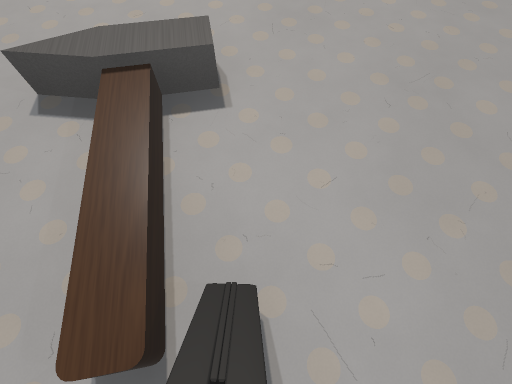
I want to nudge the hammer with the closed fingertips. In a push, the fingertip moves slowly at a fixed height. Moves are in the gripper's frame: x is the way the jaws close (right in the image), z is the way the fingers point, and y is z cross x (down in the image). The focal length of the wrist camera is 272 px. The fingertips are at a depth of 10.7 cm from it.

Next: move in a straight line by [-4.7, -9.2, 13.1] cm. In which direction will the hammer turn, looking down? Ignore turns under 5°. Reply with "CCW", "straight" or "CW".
CCW

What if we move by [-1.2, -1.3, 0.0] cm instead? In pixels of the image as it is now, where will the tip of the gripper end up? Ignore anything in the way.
[198, 266]

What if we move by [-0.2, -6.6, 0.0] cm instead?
[220, 121]

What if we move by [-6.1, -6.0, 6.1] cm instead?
[121, 109]
